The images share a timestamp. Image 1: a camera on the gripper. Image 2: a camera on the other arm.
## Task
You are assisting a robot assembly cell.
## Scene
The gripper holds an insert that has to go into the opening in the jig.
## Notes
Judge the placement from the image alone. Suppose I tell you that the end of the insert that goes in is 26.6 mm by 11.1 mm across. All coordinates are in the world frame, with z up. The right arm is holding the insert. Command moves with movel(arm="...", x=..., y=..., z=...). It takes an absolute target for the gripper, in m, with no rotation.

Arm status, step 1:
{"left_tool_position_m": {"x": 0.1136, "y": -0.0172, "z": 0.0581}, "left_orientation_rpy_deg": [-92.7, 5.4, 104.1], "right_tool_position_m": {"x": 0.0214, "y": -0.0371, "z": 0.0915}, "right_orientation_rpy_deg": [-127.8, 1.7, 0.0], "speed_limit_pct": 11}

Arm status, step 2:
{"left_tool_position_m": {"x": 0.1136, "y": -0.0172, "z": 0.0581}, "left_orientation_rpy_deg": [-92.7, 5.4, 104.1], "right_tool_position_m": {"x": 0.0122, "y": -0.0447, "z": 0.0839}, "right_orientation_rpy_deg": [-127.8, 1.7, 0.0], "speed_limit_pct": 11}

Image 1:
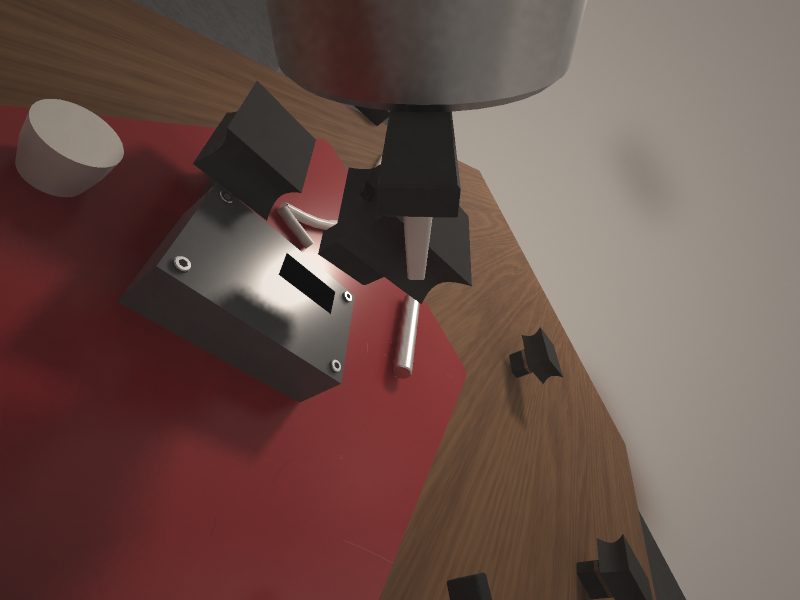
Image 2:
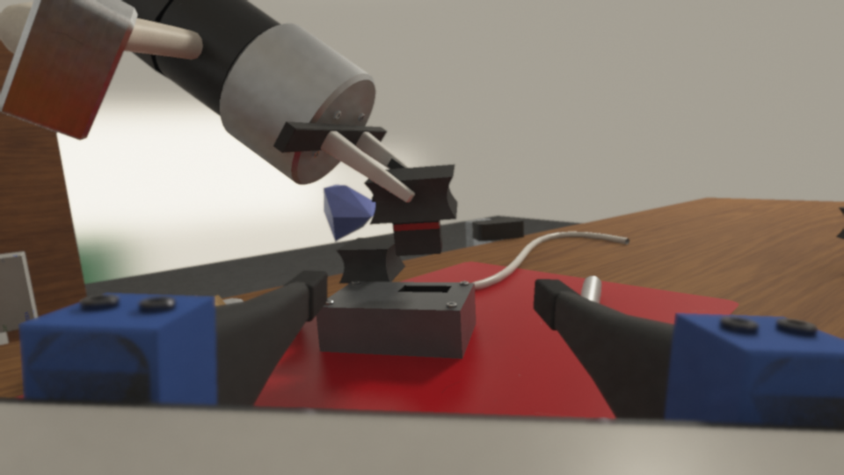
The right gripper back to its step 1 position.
movel(arm="right", x=0.0214, y=-0.0371, z=0.0915)
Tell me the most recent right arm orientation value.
[-127.8, 1.7, 0.0]
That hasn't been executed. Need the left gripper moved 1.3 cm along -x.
movel(arm="left", x=0.1006, y=-0.0172, z=0.0581)
